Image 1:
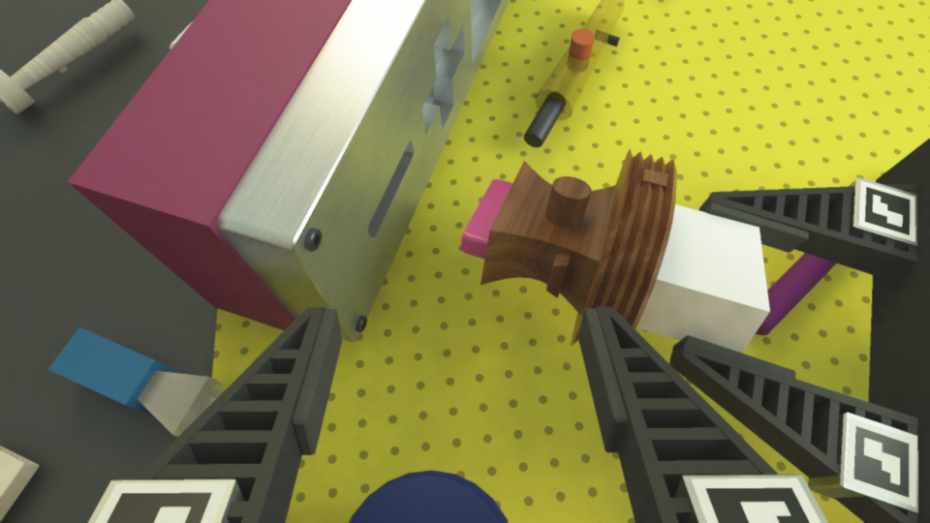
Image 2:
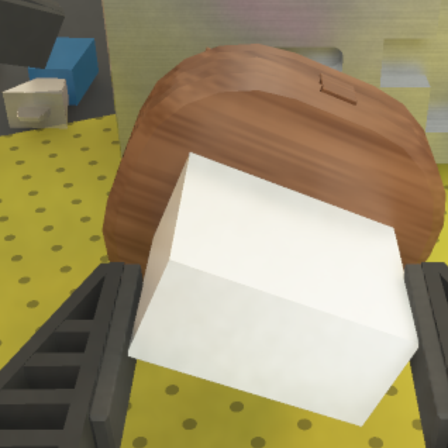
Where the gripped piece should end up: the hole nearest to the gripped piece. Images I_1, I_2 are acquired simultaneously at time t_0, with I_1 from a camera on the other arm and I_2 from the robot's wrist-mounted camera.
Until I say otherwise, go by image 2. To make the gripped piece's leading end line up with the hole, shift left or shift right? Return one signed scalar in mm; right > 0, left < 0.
0.5

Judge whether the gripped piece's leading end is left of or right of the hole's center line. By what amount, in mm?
Left, 0.5 mm

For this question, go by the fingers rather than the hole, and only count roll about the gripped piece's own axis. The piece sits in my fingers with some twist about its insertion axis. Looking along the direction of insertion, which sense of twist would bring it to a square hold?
Counterclockwise

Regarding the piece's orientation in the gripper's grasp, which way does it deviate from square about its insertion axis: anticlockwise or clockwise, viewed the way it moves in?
Clockwise

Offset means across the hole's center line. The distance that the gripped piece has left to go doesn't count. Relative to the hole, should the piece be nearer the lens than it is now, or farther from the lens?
Farther

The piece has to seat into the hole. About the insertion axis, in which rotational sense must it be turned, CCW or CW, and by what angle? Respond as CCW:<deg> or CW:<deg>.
CCW:23

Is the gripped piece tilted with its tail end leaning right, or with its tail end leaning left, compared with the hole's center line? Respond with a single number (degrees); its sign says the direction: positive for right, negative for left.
0

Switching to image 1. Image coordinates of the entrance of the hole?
(392, 189)

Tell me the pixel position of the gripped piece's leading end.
(477, 212)

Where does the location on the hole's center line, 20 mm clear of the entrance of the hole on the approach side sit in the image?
(456, 207)

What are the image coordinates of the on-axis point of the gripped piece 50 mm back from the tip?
(654, 262)

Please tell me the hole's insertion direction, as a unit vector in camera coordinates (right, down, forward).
[-0.95, -0.28, 0.16]

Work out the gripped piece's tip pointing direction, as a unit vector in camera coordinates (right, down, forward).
[-0.95, -0.28, 0.16]

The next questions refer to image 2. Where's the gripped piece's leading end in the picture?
(273, 105)

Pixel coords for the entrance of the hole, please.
(275, 62)

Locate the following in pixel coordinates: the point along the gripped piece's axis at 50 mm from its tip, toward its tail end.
(273, 240)

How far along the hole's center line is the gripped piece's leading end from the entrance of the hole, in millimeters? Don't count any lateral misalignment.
26.6 mm

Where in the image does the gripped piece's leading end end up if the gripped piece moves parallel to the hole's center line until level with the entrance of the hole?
(273, 58)

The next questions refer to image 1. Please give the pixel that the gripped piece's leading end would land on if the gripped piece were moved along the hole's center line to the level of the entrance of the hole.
(390, 188)
